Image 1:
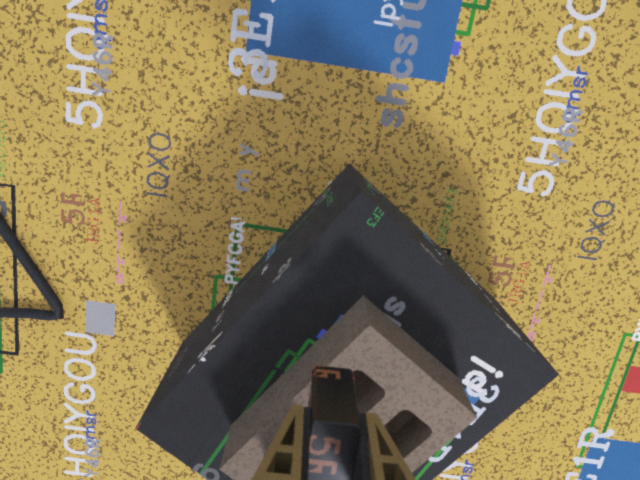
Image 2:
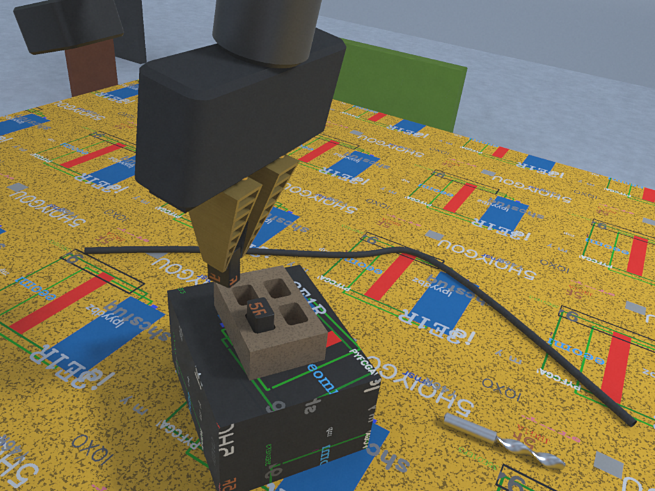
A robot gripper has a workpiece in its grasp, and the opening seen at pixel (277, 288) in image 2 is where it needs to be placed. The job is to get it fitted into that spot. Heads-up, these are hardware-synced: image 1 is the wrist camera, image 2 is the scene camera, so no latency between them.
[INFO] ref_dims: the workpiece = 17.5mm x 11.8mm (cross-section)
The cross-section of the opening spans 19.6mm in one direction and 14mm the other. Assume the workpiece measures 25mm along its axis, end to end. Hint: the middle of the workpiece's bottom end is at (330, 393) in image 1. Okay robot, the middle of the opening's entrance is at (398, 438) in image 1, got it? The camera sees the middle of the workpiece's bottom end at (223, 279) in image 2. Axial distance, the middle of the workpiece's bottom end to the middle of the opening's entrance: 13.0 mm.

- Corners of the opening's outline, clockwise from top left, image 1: (362, 444), (405, 406), (435, 431), (392, 467)
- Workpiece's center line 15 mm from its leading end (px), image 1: (331, 427)
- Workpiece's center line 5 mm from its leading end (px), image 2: (223, 272)
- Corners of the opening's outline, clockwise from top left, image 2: (261, 281), (281, 277), (292, 294), (272, 299)
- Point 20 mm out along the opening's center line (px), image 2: (278, 263)
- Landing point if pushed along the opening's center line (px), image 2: (224, 295)
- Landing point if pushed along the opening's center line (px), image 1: (329, 368)
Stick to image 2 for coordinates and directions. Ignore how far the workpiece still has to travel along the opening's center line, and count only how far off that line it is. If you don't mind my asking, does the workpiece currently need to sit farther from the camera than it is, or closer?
farther
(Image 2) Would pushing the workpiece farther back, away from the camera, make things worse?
No
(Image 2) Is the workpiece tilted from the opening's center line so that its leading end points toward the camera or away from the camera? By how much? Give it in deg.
0°
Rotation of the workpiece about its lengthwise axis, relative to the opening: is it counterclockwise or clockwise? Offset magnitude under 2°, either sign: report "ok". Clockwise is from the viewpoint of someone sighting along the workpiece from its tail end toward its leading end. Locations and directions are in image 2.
Counterclockwise
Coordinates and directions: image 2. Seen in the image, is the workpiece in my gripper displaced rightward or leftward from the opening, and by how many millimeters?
Leftward, 33.6 mm
